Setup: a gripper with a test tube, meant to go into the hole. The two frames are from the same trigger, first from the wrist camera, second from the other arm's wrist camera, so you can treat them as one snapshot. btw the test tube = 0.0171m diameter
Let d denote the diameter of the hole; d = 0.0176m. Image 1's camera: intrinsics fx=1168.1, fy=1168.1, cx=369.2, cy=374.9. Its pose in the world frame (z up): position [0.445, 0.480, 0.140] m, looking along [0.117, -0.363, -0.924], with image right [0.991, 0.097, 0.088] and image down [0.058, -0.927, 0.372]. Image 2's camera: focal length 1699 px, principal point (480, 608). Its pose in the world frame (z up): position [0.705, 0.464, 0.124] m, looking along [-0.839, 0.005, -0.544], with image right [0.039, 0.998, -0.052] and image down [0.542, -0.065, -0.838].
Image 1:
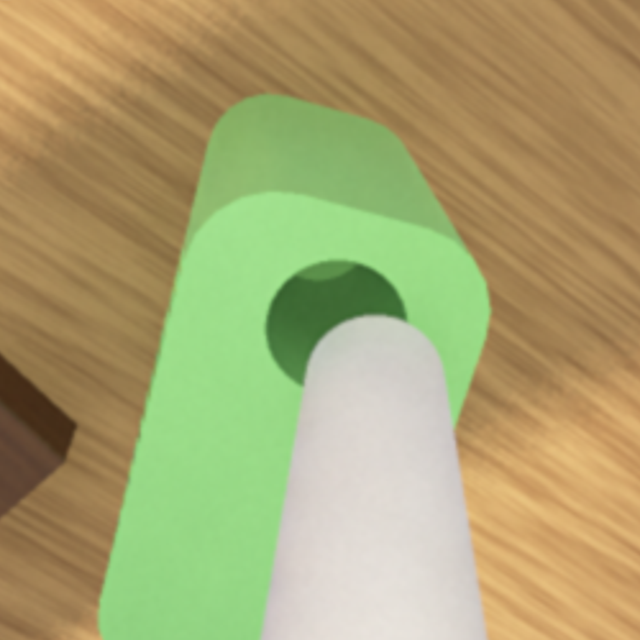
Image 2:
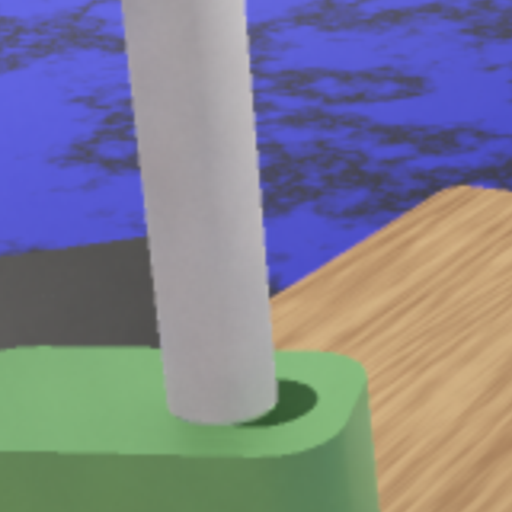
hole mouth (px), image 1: (336, 328)
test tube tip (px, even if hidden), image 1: (375, 379)
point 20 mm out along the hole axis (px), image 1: (348, 390)
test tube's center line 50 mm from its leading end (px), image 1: (374, 582)
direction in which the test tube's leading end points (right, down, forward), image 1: [0.01, -0.33, 0.94]
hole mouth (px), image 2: (263, 402)
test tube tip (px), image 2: (223, 408)
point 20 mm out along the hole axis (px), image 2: (247, 285)
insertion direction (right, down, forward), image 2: [0.05, 0.84, 0.54]
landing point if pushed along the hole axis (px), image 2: (225, 419)
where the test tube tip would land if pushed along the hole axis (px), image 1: (373, 373)
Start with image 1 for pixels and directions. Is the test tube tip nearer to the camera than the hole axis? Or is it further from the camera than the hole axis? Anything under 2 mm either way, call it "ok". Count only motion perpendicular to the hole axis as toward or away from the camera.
further
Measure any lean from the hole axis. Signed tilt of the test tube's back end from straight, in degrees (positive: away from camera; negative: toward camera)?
-3°
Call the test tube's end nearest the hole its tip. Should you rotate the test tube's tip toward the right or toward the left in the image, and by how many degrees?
Toward the left, 5°
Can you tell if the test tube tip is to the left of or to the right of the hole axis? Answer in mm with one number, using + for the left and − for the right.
-3
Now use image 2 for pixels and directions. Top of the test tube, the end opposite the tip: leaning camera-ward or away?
Away
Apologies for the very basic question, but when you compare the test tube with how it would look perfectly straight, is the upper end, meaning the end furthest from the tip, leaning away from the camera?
Yes
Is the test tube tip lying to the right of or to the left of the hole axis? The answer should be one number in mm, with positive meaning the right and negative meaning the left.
-6
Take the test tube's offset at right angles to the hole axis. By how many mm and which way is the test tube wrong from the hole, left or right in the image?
6 mm left
